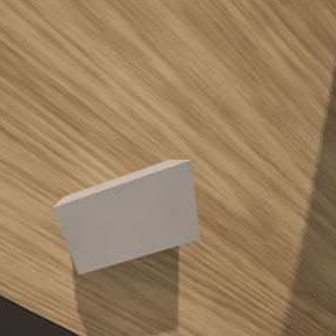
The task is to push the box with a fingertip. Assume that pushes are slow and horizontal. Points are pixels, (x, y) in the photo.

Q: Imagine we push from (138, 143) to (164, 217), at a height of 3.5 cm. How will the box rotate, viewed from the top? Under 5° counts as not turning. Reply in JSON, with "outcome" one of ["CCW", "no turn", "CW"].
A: {"outcome": "CW"}
